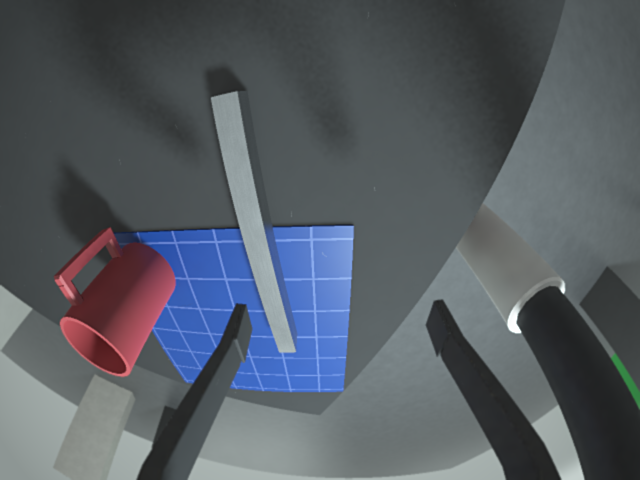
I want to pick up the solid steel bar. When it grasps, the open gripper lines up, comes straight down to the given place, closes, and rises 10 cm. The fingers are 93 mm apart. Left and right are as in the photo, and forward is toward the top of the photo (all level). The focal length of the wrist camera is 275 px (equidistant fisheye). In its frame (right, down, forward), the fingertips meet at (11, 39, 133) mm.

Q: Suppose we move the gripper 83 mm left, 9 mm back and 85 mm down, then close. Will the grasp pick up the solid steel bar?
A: Yes.
